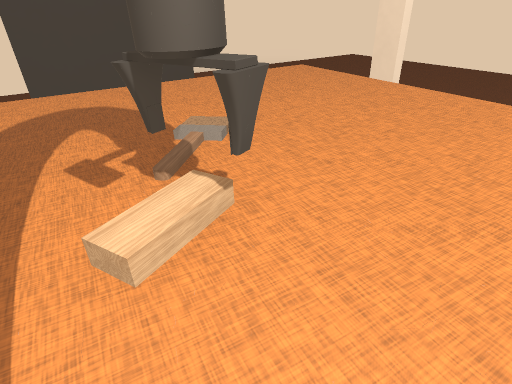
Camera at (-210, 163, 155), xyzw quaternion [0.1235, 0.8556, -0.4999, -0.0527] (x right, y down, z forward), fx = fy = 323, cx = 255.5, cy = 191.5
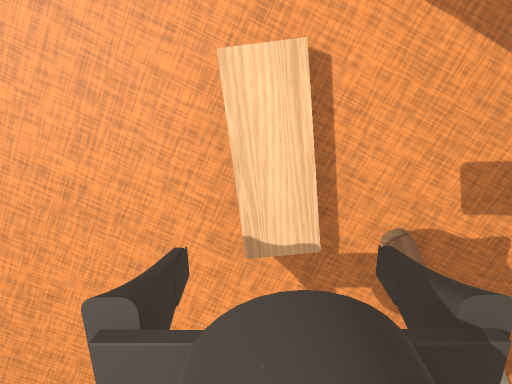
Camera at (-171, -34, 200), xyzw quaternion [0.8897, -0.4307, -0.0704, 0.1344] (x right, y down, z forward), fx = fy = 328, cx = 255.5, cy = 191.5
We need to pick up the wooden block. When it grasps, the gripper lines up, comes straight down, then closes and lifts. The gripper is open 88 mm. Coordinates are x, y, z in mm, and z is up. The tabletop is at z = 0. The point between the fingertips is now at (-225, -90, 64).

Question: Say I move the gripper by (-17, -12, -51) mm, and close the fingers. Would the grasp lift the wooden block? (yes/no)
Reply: yes

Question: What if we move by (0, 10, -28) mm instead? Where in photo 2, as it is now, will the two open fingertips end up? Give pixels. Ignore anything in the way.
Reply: (184, 225) and (345, 223)
